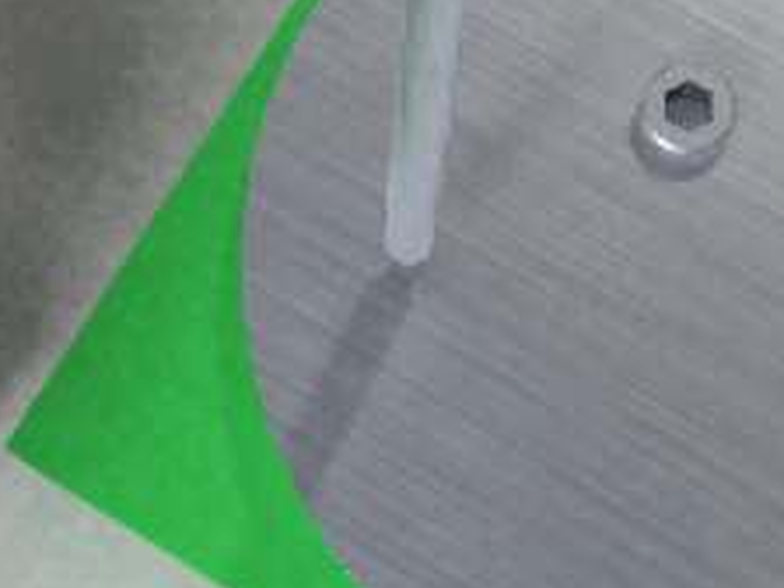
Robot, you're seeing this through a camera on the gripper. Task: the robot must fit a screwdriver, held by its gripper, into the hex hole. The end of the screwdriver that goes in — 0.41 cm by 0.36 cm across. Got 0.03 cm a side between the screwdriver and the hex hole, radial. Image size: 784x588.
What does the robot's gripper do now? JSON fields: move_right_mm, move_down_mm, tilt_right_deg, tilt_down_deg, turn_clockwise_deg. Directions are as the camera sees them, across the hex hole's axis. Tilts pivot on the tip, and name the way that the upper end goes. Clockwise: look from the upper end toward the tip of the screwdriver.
{"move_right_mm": 23.4, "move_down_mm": -12.0, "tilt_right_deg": -4, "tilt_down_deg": 7, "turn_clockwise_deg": 0}
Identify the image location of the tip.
(408, 243)
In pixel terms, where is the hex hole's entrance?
(689, 106)
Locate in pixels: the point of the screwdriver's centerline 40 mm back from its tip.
(430, 53)
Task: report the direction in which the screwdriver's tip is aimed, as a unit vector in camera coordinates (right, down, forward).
[-0.05, 0.38, 0.93]
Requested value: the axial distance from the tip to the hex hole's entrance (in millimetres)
1.4 mm
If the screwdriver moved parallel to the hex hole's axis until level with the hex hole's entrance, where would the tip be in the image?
(408, 247)
